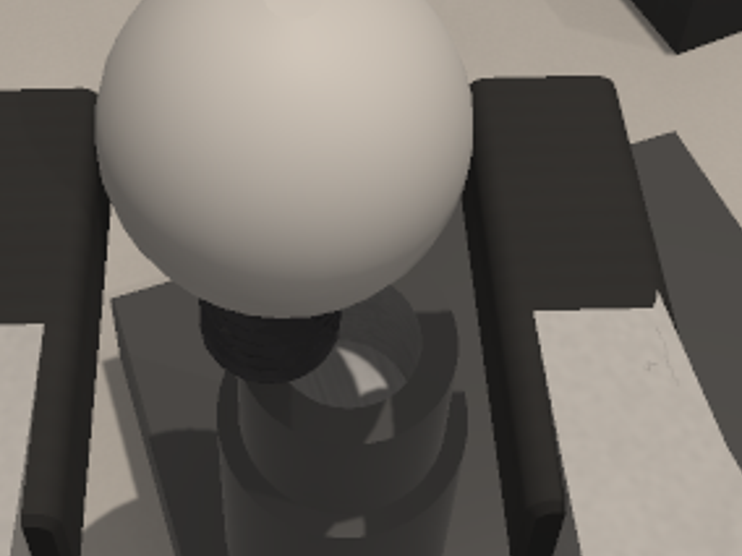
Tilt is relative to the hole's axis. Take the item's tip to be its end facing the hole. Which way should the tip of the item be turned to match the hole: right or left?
Right
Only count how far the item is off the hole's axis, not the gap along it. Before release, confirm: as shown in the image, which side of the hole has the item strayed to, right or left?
Left
